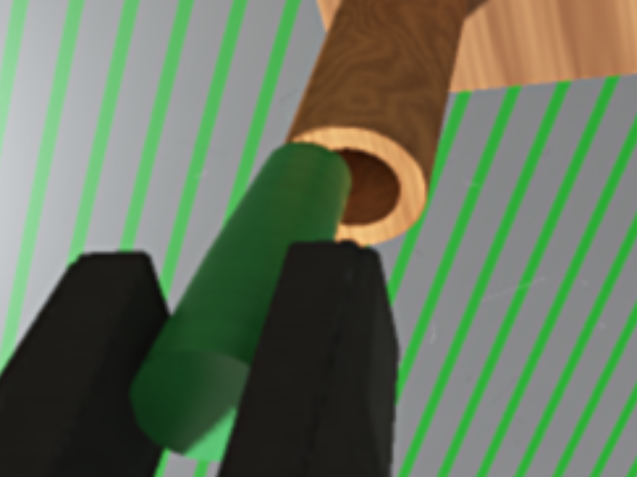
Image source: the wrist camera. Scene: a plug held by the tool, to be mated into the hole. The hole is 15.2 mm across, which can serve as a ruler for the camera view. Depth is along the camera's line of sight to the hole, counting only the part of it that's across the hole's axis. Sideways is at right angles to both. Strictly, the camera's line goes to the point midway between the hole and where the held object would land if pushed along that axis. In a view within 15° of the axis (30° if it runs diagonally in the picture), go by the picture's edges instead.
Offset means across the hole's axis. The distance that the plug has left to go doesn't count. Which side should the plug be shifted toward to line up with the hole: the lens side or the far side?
the far side
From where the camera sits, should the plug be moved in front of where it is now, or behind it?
behind
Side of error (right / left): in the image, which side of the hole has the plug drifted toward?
Left
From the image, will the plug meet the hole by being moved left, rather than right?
No
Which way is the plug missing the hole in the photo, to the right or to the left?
It's missing it to the left.
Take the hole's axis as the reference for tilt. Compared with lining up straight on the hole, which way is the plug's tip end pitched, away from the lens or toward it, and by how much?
Away from the lens, 4°
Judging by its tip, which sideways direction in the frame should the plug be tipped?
Left
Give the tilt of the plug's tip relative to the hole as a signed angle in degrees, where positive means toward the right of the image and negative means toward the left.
+3°
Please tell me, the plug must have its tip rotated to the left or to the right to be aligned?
To the left.
